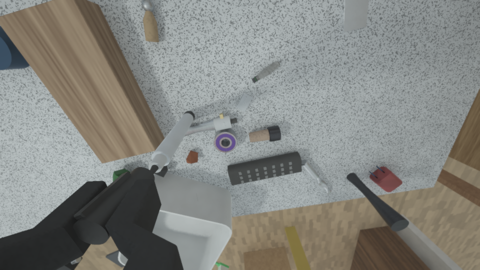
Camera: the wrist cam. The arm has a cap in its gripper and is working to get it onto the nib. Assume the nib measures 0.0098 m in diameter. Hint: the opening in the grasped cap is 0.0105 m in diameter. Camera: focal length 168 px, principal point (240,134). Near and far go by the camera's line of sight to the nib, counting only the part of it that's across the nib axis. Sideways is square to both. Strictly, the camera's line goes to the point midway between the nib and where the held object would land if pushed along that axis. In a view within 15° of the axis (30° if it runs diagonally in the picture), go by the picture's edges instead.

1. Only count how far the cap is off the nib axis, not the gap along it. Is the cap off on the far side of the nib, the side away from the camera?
No

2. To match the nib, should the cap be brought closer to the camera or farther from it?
Farther

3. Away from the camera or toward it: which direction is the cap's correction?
Away from the camera.

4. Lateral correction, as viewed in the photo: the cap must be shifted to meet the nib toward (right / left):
Right

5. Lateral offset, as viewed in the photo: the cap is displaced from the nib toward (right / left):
Left

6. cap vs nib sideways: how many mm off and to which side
2.7 mm, left

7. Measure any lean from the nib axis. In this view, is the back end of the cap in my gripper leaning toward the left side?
Yes

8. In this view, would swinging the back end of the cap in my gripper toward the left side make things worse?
Yes

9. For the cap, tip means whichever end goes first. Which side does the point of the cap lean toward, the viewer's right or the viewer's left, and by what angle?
The viewer's right, 6°
